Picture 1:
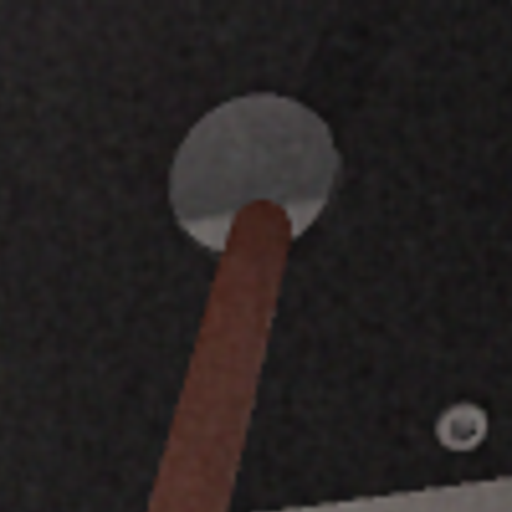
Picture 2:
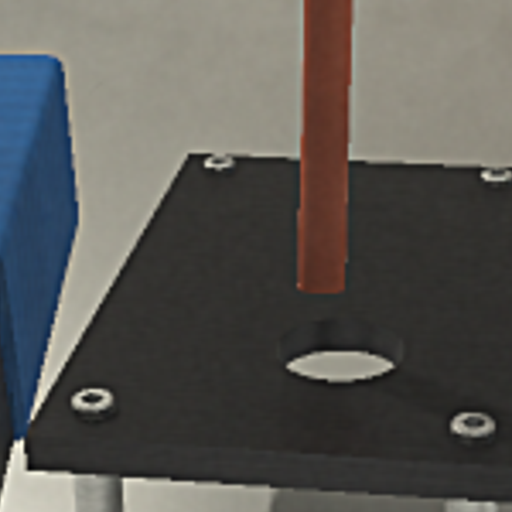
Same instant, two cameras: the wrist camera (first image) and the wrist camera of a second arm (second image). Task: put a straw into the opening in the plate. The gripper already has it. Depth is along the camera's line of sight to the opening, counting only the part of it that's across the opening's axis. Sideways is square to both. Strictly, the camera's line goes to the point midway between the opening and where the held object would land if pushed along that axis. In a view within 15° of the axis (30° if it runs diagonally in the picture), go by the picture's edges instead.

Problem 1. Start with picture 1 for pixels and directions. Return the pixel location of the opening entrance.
[255, 182]

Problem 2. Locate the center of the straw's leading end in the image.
[260, 231]

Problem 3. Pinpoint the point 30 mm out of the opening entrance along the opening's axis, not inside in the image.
[296, 284]

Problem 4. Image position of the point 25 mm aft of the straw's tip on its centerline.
[236, 326]

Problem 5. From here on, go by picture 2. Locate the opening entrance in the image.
[340, 348]

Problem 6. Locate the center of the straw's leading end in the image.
[321, 287]

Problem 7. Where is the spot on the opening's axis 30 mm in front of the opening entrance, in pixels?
[339, 85]

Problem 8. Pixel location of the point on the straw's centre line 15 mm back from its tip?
[324, 149]

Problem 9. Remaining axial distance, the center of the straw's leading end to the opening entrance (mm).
7.0 mm

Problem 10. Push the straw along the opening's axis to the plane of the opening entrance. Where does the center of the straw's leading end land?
[321, 345]

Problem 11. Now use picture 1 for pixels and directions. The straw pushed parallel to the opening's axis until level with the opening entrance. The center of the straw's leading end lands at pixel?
[252, 208]

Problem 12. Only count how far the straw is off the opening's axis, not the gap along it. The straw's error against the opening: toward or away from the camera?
Away

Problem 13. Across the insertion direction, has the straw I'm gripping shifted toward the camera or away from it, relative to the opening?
It has shifted away from the camera.

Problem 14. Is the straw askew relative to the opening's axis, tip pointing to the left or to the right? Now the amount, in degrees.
10° right

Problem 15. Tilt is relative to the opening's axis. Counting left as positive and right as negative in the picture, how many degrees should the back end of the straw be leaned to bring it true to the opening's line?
-10°

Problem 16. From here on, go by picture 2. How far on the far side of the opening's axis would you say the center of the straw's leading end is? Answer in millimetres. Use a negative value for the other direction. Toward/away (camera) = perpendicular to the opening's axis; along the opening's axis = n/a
0.7

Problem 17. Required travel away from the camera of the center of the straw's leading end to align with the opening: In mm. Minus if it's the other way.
-0.7
